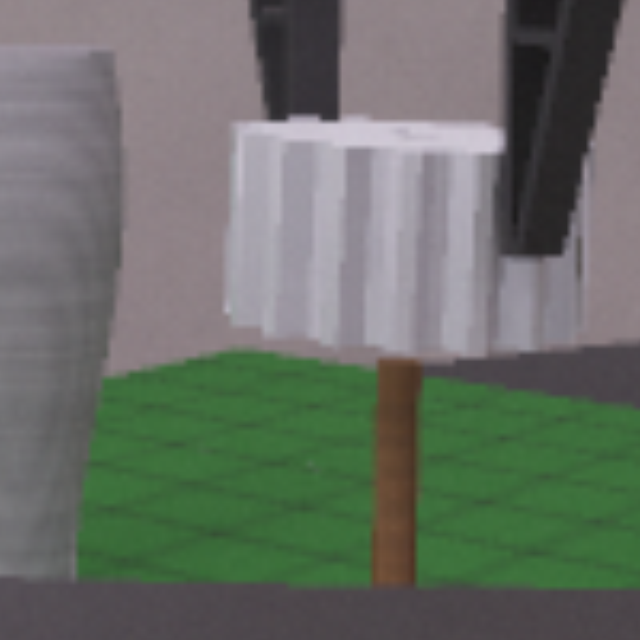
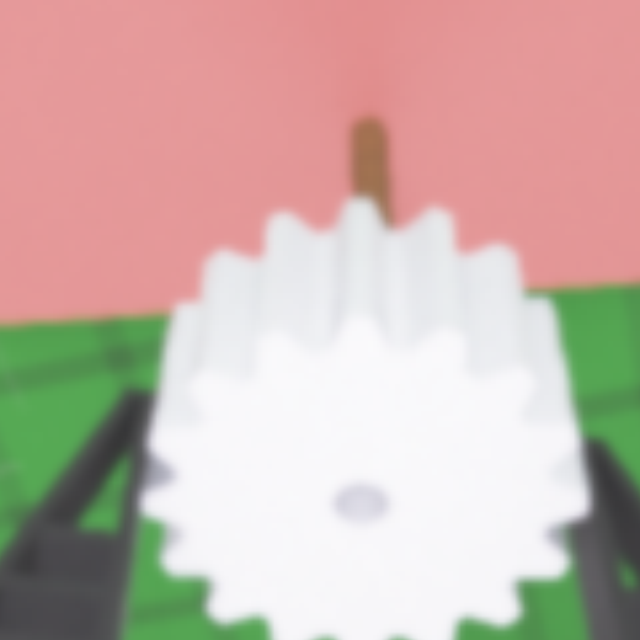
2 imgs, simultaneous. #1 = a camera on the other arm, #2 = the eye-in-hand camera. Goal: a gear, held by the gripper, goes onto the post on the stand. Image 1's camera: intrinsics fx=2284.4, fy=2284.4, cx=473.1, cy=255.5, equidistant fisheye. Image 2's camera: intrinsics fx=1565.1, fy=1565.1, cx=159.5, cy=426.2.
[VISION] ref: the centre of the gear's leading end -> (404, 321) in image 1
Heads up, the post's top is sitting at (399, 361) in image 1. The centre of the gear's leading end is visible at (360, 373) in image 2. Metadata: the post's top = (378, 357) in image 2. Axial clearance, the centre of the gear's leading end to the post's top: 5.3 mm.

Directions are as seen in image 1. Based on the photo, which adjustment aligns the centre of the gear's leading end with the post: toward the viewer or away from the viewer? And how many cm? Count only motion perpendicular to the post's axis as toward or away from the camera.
away, 0.25 cm
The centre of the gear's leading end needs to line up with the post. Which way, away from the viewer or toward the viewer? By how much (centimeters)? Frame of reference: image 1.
away, 0.25 cm
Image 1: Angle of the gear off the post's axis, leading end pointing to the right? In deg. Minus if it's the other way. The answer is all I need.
-1
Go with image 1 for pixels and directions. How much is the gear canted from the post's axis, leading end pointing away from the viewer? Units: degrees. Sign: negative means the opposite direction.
0
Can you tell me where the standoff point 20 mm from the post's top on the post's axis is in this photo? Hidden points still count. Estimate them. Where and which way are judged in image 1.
(404, 196)
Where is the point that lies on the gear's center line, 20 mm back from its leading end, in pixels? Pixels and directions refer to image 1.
(413, 153)
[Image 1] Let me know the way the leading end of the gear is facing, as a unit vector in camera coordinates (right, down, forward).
[-0.06, 0.99, 0.13]
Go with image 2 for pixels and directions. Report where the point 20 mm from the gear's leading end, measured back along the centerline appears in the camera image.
(361, 490)
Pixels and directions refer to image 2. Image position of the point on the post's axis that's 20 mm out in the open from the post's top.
(383, 465)
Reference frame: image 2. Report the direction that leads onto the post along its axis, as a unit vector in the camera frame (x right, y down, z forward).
[0.09, -0.58, 0.81]
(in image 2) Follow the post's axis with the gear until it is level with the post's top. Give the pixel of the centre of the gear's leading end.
(359, 347)
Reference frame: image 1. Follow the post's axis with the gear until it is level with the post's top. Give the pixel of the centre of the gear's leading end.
(403, 365)
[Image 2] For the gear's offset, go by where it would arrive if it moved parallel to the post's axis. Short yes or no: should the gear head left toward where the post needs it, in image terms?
No
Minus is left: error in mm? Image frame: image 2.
-2.1 mm
